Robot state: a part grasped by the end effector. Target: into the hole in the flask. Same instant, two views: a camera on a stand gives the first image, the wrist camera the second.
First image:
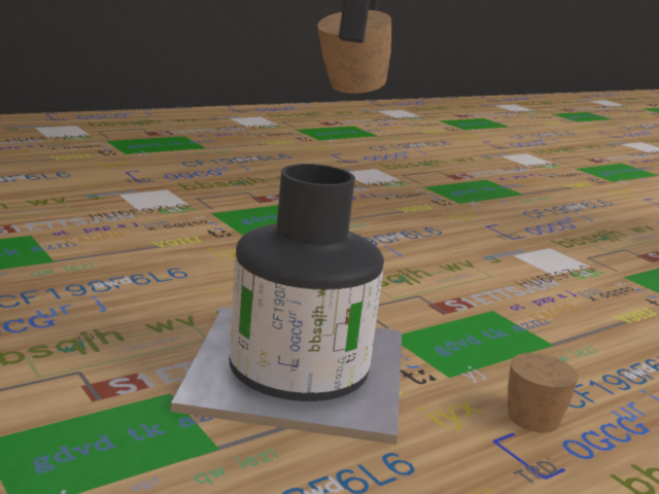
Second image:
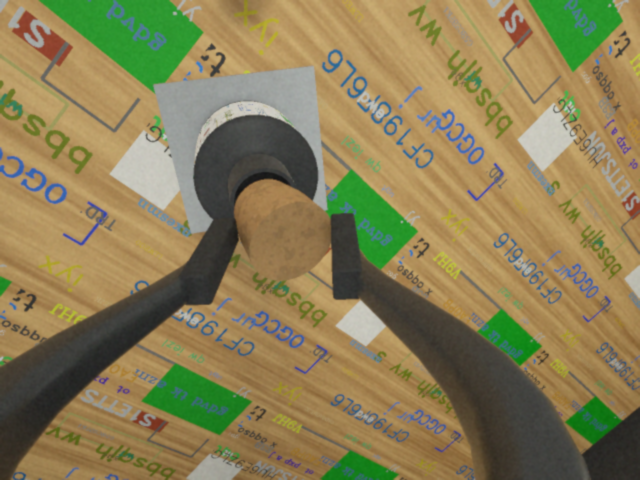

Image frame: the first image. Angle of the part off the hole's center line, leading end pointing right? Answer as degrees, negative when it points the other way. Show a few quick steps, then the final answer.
Leading end at (358,82)
10 mm back along its center line: (356,56)
If it were straight, that would be at (361,54)
The difference has a component of 4.9 px left
At about 2.75 px/mm, that's 4.9 / 2.75 = 1.8 mm
Its rear end leans asin(1.8 / 10) = 10° that way, so its leading end points right
Answer: 10
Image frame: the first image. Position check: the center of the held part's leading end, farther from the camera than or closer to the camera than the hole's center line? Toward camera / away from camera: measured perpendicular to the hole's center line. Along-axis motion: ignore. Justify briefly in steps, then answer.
The first image: leading end at (358,82), hole at (318,174)
The second image: leading end at (264,208), hole at (265,202)
Let g be the gap along the axis, d the offset away from the first image's camera, and s the offset to the right in the first image
s ≈ 11.4 mm
In the first image it looks 35.2 mm out along the axis: 0.96 g + 0.28 d - 0.01 s = 35.2
In the second image it looks -1.0 mm across the axis (right is positive): -1.0 d + 0.08 s = -1.0
Solving: g = 36.2 mm, d = 1.9 mm
Answer: Farther
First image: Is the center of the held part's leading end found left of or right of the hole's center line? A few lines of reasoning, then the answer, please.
Leading end at (358,82), hole at (318,174)
Gap along the axis ≈ 36.2 mm
Pushed straight in, it lands at (348,176)
Its miss has a component of 29.8 px right
Scale that way ≈ 2.6 px/mm
Offset = 29.8 / 2.6 = 11.5 mm
Answer: Right
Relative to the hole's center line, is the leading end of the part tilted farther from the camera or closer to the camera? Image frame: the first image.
Farther
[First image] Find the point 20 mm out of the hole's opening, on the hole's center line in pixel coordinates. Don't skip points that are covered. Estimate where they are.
(323,122)
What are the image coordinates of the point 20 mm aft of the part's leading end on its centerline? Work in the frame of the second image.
(289,238)
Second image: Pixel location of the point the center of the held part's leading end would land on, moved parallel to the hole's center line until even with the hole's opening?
(254,176)
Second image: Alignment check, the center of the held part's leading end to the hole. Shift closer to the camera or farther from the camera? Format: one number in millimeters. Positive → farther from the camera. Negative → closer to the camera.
11.6
